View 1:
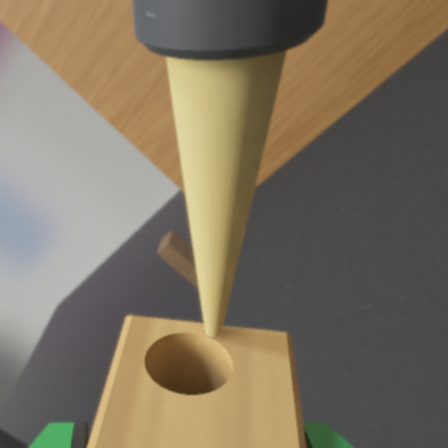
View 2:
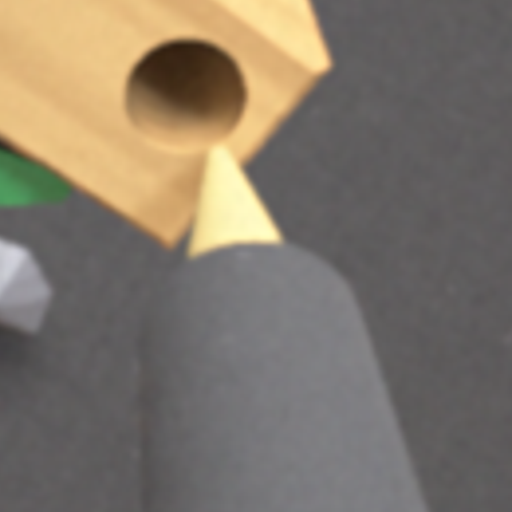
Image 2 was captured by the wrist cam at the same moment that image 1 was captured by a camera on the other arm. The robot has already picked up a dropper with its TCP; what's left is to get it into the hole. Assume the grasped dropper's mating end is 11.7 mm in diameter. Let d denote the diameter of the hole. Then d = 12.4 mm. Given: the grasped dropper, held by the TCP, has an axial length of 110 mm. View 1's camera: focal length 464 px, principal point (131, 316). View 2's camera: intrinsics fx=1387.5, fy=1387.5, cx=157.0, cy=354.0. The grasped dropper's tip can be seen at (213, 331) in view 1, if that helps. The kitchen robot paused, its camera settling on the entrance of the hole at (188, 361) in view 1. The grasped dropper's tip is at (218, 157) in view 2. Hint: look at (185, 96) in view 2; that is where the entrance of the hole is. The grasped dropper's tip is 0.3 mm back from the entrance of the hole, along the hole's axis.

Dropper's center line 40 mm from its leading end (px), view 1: (226, 25)
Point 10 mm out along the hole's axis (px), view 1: (193, 306)
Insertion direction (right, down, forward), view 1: [0.01, 0.77, 0.64]
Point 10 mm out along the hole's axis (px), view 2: (191, 140)
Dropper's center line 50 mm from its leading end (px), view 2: (261, 408)
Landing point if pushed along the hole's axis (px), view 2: (217, 156)
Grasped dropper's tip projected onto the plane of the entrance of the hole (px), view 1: (213, 333)
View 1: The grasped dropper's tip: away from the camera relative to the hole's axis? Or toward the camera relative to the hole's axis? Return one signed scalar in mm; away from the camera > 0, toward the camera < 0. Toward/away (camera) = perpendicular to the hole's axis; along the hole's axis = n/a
7
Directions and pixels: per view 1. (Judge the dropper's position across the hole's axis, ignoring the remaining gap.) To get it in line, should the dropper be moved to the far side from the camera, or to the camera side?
To the camera side, 7 mm.
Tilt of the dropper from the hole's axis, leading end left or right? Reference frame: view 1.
Right
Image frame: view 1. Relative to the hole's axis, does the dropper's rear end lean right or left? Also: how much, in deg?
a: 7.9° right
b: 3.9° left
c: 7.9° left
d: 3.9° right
b
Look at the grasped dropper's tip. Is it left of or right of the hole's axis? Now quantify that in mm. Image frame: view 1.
Right, 3 mm
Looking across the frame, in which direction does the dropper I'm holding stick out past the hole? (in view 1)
To the right.
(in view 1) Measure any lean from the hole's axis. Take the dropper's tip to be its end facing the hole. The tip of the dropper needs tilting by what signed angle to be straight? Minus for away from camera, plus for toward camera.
+3.8°
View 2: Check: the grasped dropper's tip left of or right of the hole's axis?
Right
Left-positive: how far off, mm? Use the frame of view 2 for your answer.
-2 mm
